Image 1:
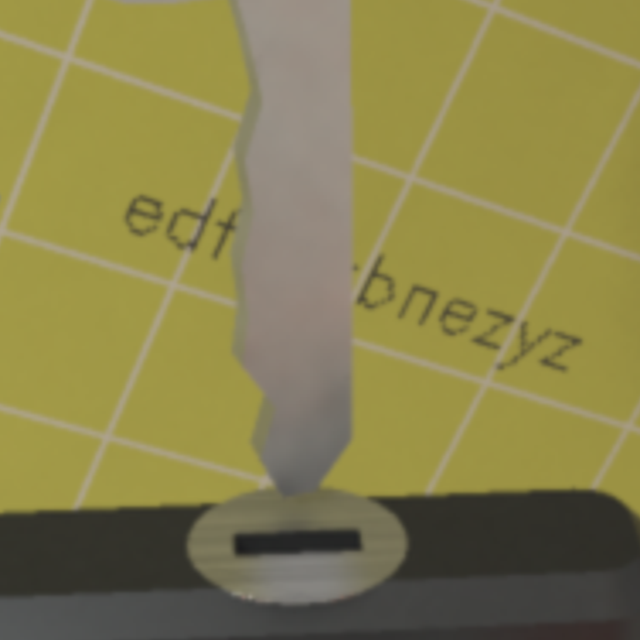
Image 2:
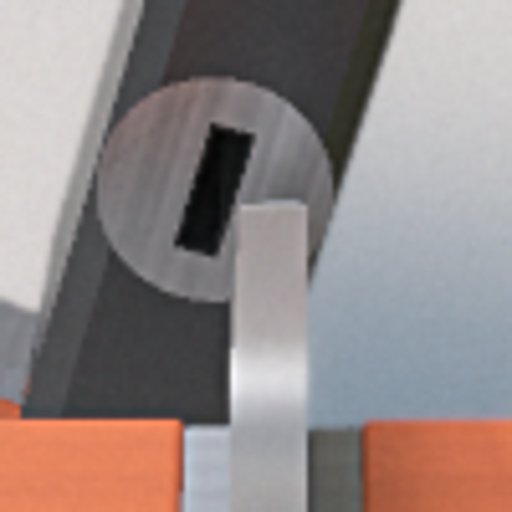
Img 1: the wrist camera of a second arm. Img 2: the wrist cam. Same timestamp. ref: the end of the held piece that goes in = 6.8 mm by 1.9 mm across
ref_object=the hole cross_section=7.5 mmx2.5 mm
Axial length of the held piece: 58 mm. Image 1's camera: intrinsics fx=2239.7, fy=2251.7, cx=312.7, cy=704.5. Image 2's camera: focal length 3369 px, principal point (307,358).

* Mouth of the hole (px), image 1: (297,542)
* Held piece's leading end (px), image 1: (293,486)
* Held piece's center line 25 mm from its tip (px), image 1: (284,75)
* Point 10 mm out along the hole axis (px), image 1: (295,389)
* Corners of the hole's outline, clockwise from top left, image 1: (232,533), (359,528), (362,551), (234,557)
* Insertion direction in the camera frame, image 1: [0.01, 0.81, 0.59]
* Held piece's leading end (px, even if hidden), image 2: (281,220)
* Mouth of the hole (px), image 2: (214,190)
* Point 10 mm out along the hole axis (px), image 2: (210,257)
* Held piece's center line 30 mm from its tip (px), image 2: (276,445)
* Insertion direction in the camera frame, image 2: [0.00, -0.39, 0.92]
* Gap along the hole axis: 2 mm
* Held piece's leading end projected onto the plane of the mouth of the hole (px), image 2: (281,210)
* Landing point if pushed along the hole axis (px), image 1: (293,508)
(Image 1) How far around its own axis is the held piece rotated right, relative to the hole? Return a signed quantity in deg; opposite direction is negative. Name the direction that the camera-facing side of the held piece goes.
17
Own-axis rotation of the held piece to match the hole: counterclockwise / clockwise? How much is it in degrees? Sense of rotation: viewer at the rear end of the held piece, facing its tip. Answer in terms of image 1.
Clockwise, 17 degrees
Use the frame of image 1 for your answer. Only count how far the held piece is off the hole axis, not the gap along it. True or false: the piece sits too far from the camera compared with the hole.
True
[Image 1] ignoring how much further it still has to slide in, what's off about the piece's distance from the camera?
it's too far
